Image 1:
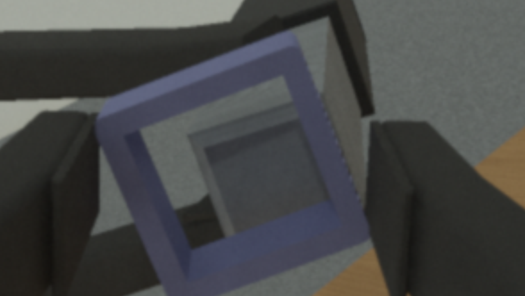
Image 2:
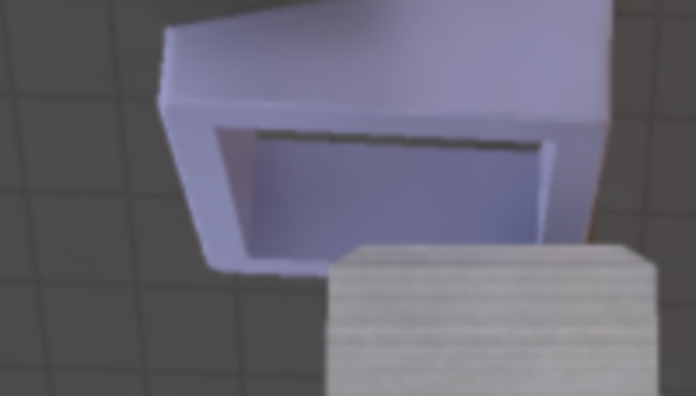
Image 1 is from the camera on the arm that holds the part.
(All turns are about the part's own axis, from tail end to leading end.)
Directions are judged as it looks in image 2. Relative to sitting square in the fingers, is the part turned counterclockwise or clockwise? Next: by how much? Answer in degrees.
23° clockwise
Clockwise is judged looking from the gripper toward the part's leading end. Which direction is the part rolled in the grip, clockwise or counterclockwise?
Counterclockwise
